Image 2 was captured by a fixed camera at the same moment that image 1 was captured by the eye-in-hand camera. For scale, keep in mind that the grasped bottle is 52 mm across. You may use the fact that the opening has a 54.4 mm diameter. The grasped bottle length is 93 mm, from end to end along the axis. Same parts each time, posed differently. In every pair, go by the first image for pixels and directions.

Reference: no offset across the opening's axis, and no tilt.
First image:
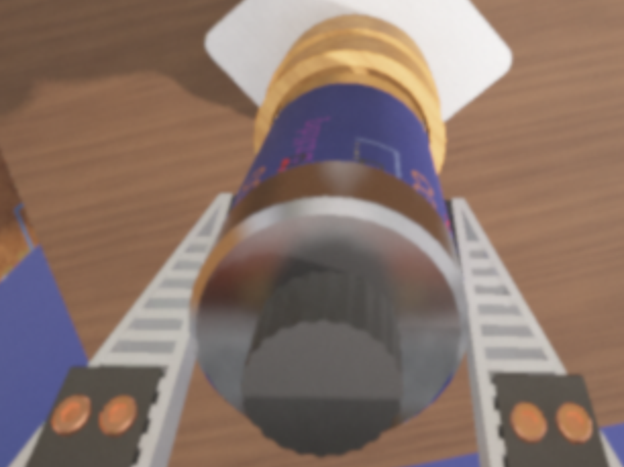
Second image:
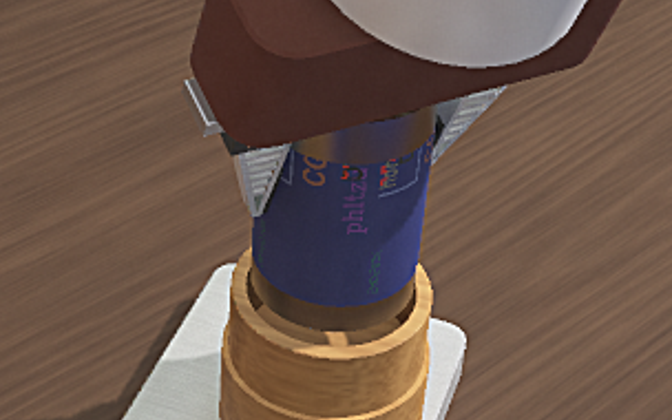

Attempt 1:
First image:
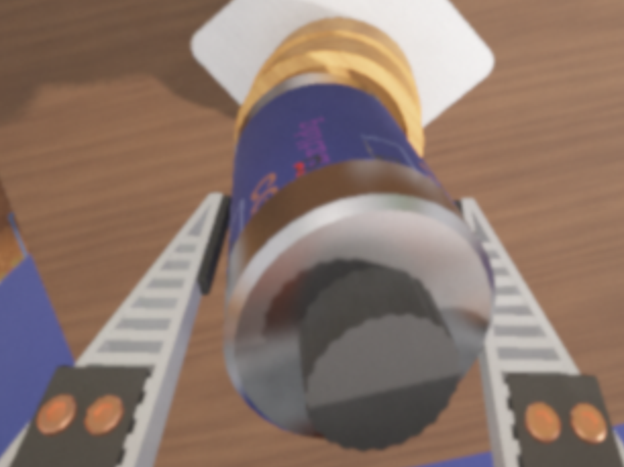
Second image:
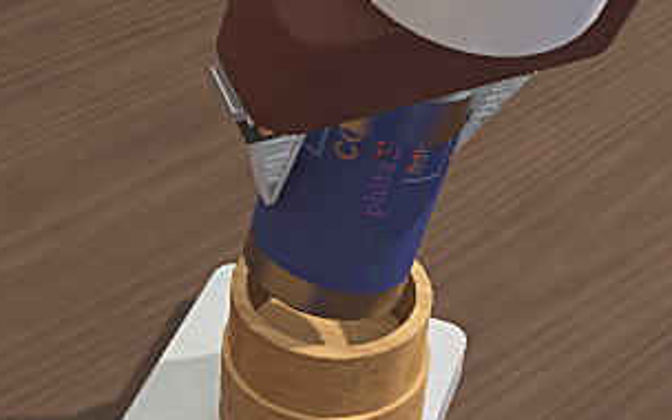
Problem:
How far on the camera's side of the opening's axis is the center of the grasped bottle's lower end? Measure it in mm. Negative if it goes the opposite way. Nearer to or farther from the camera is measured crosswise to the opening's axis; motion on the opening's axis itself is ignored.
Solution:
0.3
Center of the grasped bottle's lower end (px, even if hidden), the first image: [316, 147]
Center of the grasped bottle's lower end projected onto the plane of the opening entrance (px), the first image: [318, 139]

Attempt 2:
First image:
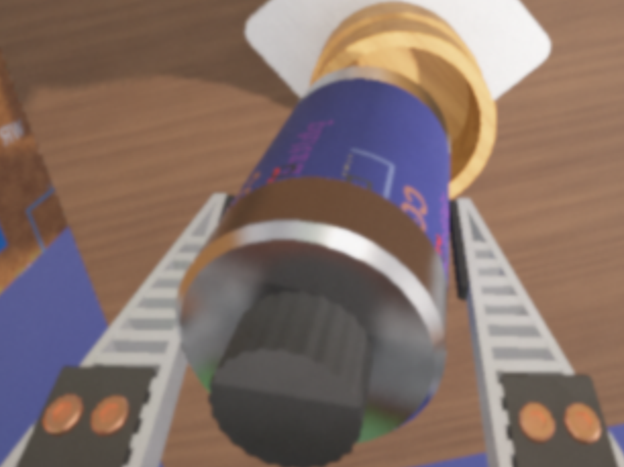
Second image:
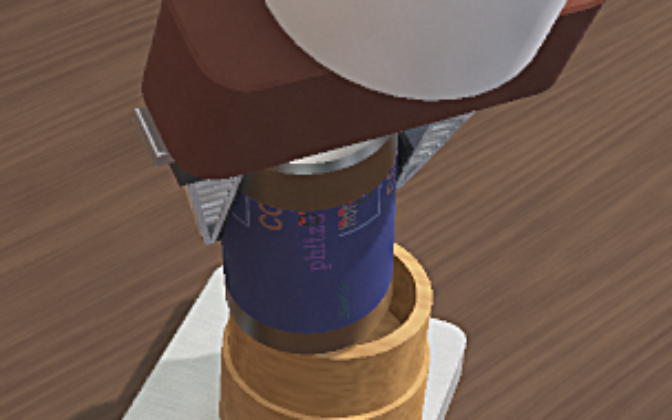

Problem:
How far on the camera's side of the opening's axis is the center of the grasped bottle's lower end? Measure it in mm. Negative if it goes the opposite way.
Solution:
-2.1
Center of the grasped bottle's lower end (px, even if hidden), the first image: [369, 137]
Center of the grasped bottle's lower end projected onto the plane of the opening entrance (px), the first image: [370, 133]

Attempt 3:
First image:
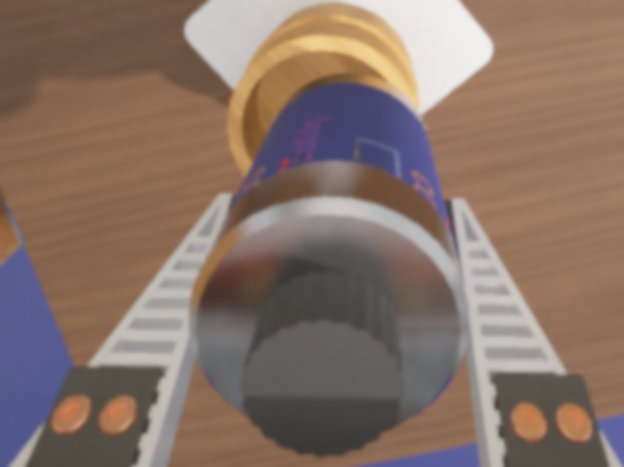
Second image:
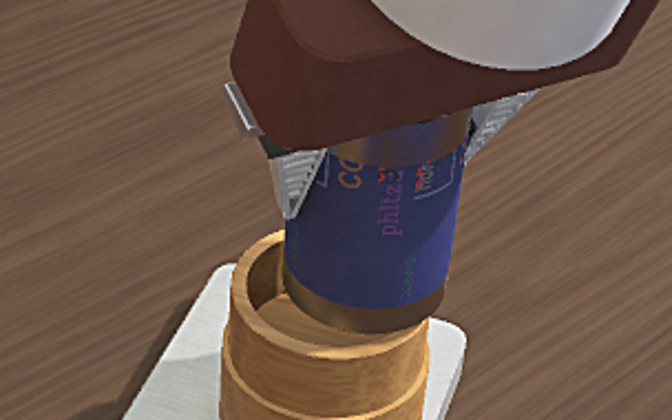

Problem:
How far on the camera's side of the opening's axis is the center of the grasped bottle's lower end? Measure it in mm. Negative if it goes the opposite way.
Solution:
-3.4
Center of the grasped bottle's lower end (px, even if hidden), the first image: [349, 146]
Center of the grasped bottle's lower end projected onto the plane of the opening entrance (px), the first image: [349, 143]
